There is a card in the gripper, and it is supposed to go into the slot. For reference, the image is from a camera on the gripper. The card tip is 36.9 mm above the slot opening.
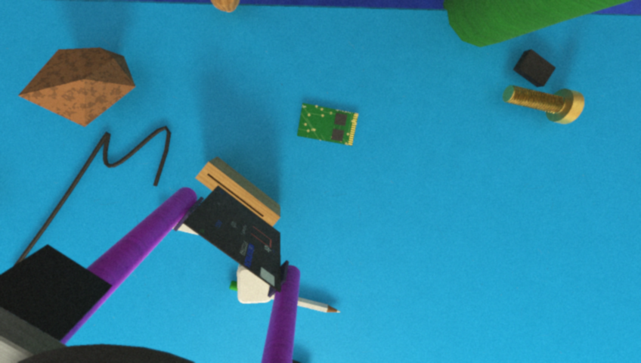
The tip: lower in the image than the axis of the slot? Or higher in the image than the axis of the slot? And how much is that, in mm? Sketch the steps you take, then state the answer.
Tip at (249, 209), slot at (236, 195)
Gap along the axis ≈ 36.9 mm
Pushed straight in, it lands at (253, 197)
Its miss has a component of 2.7 px down in the image
Scale that way ≈ 1.23 px/mm
Offset = 2.7 / 1.23 = 2.2 mm
Answer: Lower, 2.2 mm
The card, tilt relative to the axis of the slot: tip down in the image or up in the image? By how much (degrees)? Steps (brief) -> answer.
Tip at (249, 209)
50 mm back along its center line: (241, 232)
If it were straight, that would be at (241, 233)
The difference has a component of 0.3 px up in the image
At about 1.75 px/mm, that's 0.3 / 1.75 = 0.2 mm
Its tail end leans asin(0.2 / 50) = 0° that way
Answer: 0°
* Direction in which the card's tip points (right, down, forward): [-0.12, -0.17, 0.98]
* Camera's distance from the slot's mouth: 28.0 cm
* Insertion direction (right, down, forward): [-0.12, -0.18, 0.98]
